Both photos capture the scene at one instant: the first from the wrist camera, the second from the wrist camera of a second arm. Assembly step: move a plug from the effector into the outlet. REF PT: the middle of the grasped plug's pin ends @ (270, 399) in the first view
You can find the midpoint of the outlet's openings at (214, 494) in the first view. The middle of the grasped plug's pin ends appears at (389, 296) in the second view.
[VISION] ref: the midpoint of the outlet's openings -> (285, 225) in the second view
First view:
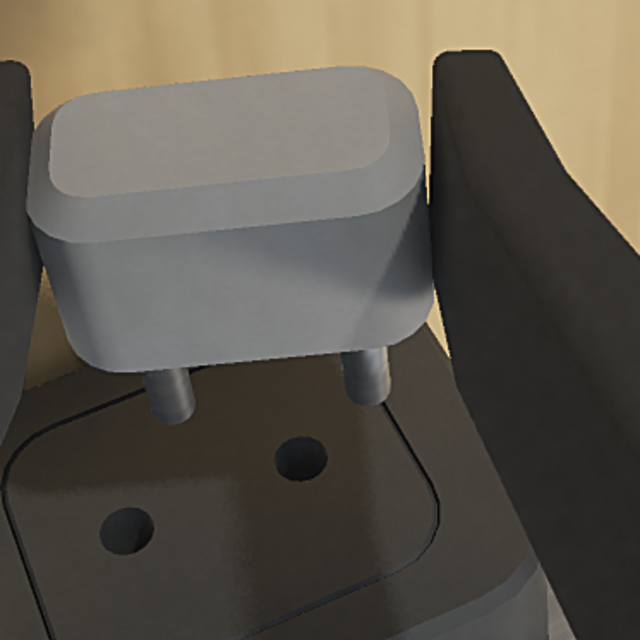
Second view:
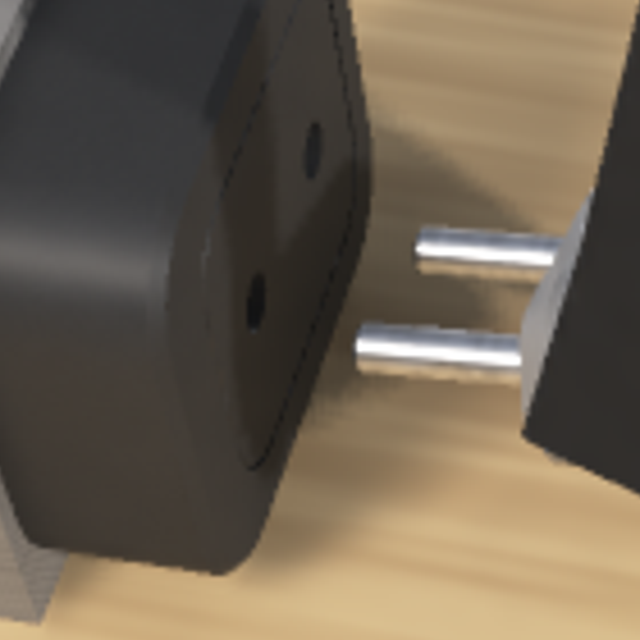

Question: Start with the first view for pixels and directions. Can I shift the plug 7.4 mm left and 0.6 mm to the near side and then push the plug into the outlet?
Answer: No. Tilt the plug's rear end 4 degrees to the far side, pivoting on its leading end. Turn it 21 degrees counterclockwise, as seen from its rear end. Then make that move, and guide it straight in.
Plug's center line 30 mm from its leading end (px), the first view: (231, 199)
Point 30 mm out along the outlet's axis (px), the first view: (168, 298)
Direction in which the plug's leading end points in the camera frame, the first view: [0.12, 0.72, 0.69]
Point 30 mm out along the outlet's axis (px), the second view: (602, 270)
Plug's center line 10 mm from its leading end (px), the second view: (497, 305)
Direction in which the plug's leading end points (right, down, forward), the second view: [-0.98, -0.11, 0.17]
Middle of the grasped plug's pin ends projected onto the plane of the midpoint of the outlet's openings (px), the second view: (261, 278)
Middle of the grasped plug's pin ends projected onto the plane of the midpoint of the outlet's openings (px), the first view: (285, 473)
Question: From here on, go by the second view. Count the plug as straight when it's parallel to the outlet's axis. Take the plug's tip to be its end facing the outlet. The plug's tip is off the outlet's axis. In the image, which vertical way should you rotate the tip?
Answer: Up
